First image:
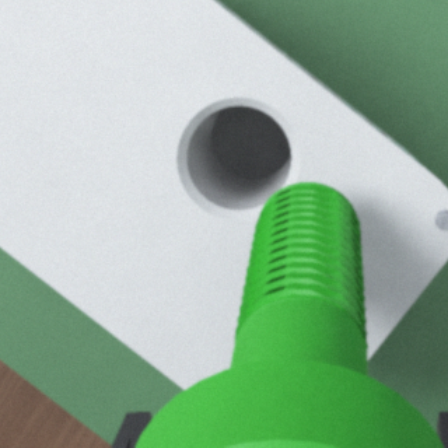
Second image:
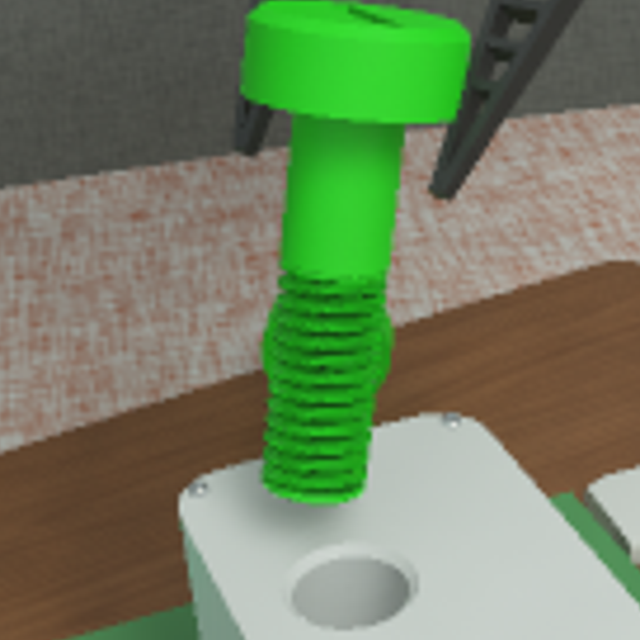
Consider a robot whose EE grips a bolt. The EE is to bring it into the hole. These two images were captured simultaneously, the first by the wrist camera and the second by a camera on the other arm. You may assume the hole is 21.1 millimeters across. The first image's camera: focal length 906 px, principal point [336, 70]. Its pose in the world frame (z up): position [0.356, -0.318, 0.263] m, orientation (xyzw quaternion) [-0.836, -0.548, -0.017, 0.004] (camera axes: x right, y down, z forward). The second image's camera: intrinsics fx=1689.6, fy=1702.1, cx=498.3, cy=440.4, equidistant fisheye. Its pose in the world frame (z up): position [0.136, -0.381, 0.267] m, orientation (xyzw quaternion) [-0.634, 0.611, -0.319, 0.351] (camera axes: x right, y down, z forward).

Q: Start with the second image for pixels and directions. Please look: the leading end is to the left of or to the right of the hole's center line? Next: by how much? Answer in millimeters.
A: 4.8 mm left

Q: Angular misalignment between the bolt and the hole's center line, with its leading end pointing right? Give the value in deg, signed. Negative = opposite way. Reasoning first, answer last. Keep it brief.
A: Leading end at [313, 485]
50 mm back along its center line: [339, 215]
If it were straight, that would be at [288, 237]
The difference has a component of 52.8 px right
At about 5.88 px/mm, that's 52.8 / 5.88 = 9.0 mm
Its tail end leans asin(9.0 / 50) = 10° that way, so its leading end points left
So: -10

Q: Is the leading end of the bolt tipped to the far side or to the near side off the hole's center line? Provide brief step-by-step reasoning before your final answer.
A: If it were straight, the bolt would be seen about 56° from end-on
It's seen about 68° from end-on
Its tail end leans 68 - 56 = 12° to the far side, so its leading end points to the near side
So: Near side

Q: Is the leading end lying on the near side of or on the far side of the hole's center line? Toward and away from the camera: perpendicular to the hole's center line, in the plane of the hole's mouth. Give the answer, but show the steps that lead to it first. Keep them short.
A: Leading end at [313, 485], hole at [350, 585]
Gap along the axis ≈ 9.9 mm
Pushed straight in, it lands at [318, 529]
Its miss has a component of 58.9 px to the far side
Scale that way ≈ 3.33 px/mm
Offset = 58.9 / 3.33 = 17.7 mm
So: Far side

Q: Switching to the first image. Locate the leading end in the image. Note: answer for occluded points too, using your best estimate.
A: [308, 227]

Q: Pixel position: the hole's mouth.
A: [238, 159]

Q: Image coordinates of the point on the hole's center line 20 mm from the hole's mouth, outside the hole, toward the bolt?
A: [230, 171]

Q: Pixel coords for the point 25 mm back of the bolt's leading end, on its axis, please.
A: [304, 296]

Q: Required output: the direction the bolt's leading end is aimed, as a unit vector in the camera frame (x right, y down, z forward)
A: [0.00, -0.28, 0.96]

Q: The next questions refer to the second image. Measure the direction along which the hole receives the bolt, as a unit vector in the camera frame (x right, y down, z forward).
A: [0.02, 0.83, 0.55]

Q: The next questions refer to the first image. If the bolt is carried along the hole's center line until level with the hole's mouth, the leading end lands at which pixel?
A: [308, 218]

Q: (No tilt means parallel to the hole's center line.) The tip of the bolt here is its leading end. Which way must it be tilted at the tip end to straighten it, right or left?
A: left

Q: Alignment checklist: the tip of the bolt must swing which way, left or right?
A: left
